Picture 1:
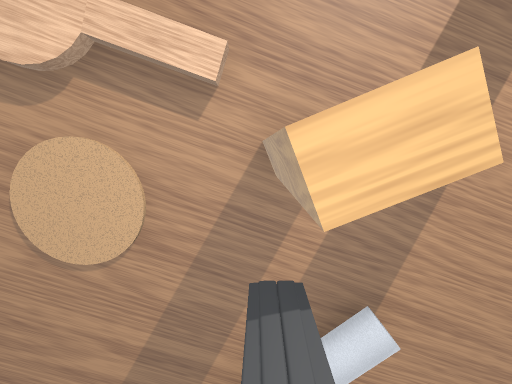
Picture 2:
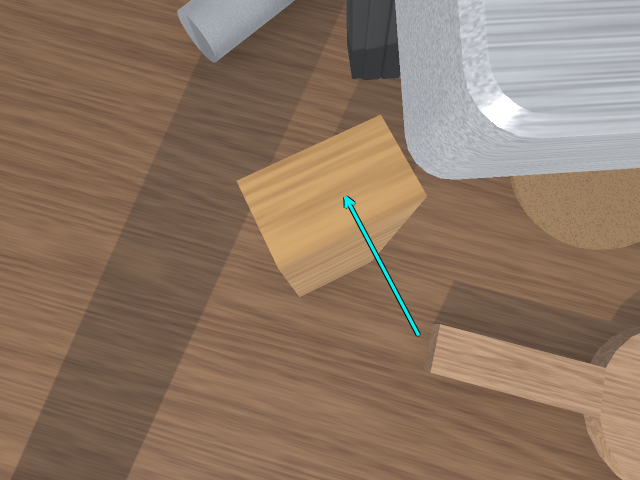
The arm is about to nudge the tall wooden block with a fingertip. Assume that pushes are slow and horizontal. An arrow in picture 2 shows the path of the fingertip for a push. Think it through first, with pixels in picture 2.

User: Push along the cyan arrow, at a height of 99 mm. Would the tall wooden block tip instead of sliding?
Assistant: Center of mass: [327, 235]
Path: [418, 334] to [346, 198]
The push is 99 mm up, and the edge of the base is 15 mm past the center of mass.
Tipping takes table friction over about 0.2, and most tables have more.
Answer: Yes.
